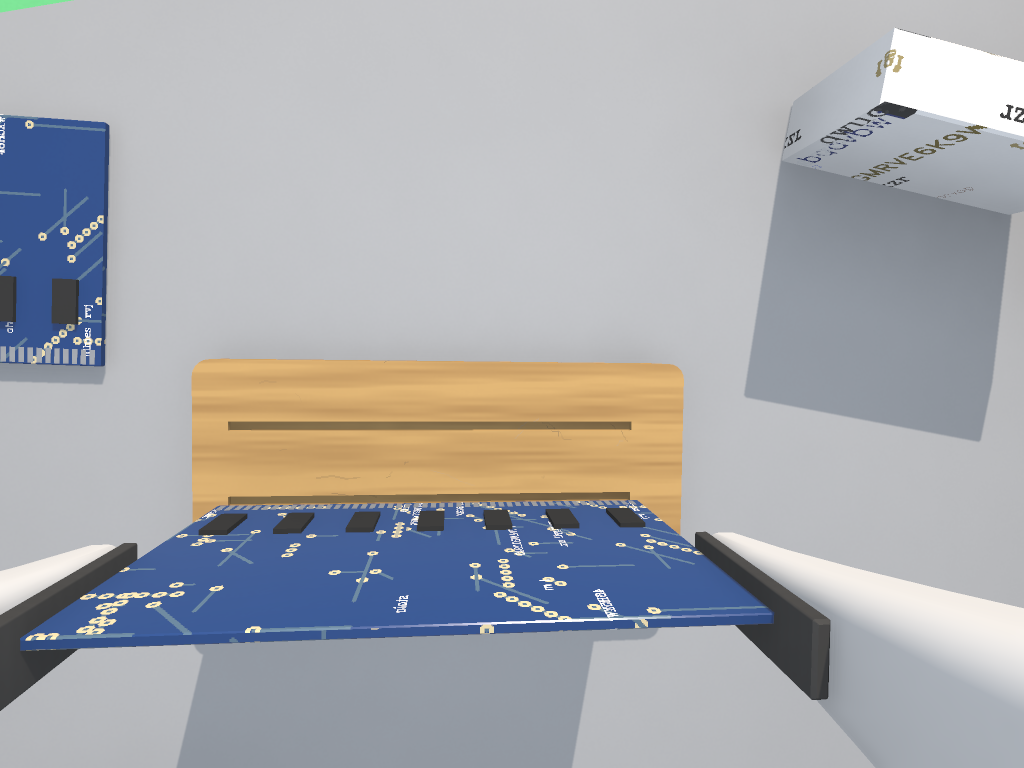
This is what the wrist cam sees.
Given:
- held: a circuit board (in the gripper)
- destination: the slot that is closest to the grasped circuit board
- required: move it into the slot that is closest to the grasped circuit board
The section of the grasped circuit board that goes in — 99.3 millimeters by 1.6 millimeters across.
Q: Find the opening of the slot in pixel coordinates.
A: x=435, y=498

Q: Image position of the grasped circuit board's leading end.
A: x=435, y=505

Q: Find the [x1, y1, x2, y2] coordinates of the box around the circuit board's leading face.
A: [230, 500, 626, 512]

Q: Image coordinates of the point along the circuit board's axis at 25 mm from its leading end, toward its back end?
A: x=431, y=542

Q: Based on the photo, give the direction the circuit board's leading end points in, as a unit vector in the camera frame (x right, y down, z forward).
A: [-0.09, -0.03, 0.99]

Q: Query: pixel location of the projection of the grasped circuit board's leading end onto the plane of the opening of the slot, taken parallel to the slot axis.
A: x=436, y=498

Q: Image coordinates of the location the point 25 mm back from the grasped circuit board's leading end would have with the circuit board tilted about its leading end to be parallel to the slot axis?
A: x=431, y=541

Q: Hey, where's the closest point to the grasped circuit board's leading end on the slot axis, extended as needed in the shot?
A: x=435, y=505

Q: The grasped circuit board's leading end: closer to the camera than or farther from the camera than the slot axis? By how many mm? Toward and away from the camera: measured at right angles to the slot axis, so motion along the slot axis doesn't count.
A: 0 mm

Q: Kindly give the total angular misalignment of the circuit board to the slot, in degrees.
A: 0
